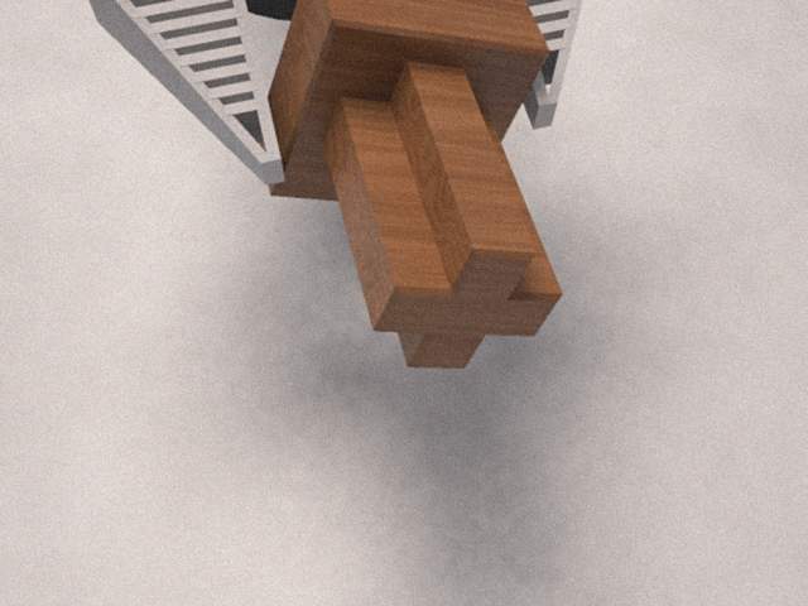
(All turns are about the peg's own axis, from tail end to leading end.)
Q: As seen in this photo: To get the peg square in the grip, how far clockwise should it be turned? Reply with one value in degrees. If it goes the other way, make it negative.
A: -23
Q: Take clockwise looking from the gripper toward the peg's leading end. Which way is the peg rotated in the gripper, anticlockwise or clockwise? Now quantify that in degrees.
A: Anticlockwise, 23°
